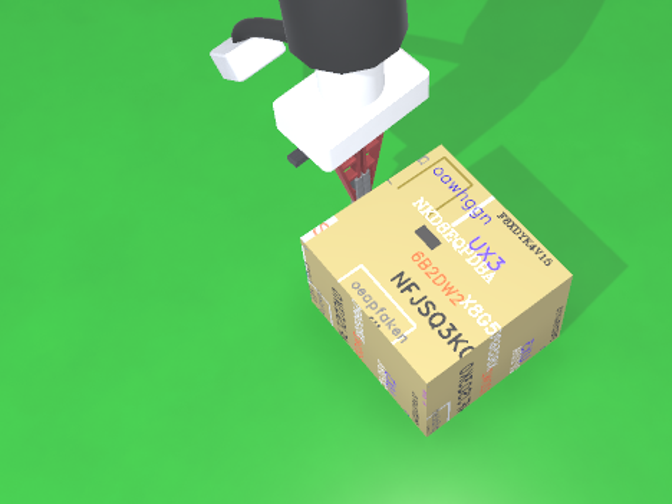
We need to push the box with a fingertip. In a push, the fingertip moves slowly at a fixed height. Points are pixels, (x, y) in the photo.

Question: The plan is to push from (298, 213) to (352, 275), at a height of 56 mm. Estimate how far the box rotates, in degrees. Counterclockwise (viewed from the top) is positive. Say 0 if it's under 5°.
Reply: 12
